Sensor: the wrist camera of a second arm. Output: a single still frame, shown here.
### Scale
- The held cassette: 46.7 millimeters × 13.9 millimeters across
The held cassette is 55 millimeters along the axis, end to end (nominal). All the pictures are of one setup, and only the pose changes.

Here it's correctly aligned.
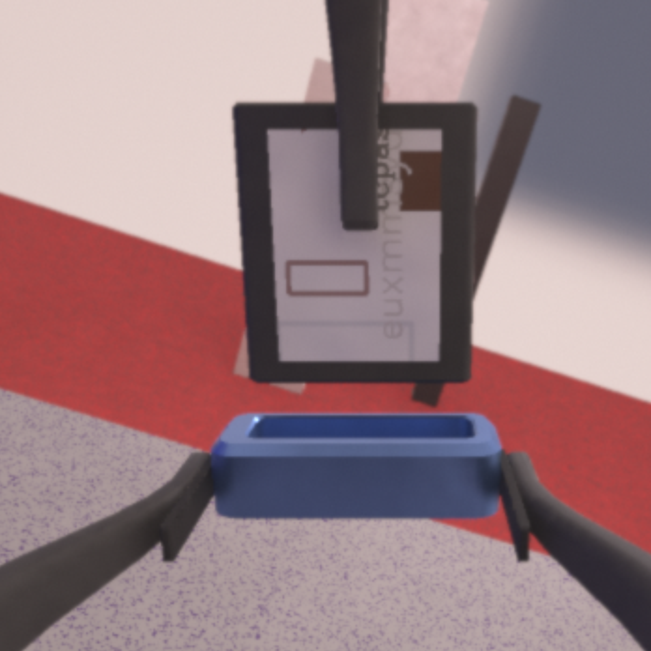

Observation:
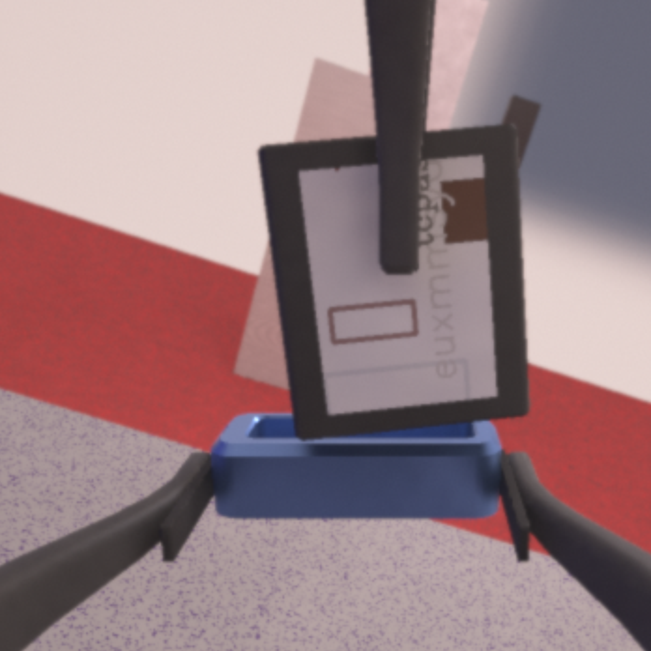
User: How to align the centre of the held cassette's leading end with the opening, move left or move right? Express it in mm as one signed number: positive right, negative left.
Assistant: -10.4
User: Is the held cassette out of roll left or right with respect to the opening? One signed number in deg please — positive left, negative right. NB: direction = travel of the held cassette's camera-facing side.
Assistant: -6
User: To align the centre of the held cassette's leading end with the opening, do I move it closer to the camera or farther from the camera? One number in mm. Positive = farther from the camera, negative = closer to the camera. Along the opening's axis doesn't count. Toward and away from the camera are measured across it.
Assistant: 13.1
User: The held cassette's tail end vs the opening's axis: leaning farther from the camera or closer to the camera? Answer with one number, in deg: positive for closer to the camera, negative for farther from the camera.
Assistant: -1
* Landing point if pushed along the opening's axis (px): (411, 445)
